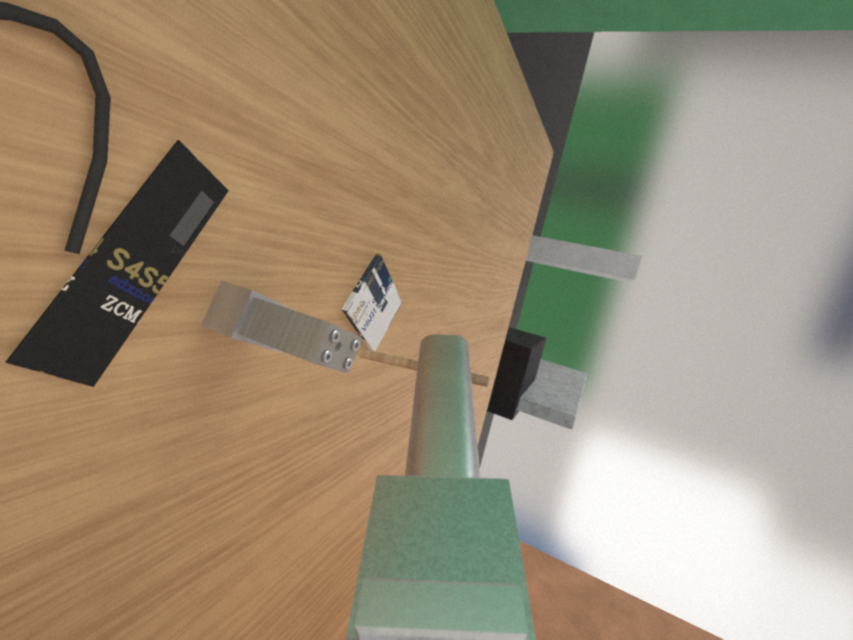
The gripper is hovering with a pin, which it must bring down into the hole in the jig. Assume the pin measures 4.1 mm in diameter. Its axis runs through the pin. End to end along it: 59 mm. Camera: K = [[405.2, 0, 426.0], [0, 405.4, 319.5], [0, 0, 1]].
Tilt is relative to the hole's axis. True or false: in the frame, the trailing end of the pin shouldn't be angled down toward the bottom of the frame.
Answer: False
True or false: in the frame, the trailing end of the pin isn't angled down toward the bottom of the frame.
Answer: True
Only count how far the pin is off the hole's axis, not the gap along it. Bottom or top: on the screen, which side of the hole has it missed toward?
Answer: top
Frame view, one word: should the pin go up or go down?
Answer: down
